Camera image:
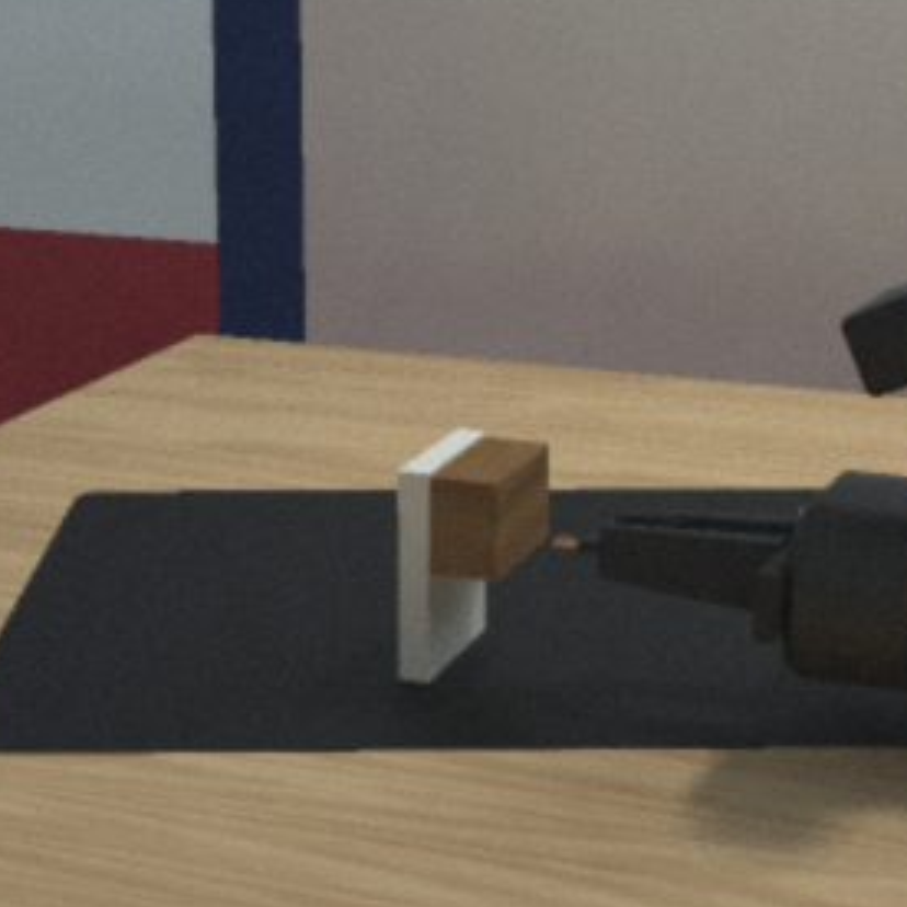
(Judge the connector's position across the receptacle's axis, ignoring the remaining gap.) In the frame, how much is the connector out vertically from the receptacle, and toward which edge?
2.6 mm, toward the top edge
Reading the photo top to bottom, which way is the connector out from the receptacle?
Toward the top
